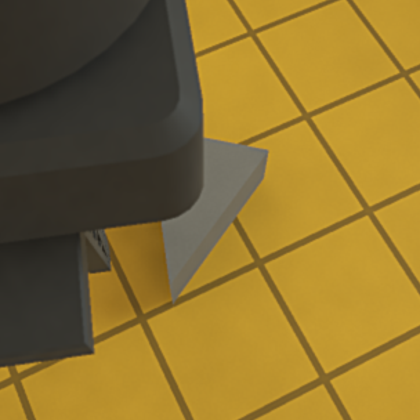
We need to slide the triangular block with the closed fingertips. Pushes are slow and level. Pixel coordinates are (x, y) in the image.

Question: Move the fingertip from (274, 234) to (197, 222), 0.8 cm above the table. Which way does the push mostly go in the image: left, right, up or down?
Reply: left

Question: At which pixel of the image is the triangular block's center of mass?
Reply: (196, 197)

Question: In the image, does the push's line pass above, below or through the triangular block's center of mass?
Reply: Below it

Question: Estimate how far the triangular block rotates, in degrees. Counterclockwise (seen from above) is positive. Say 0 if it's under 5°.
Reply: -17
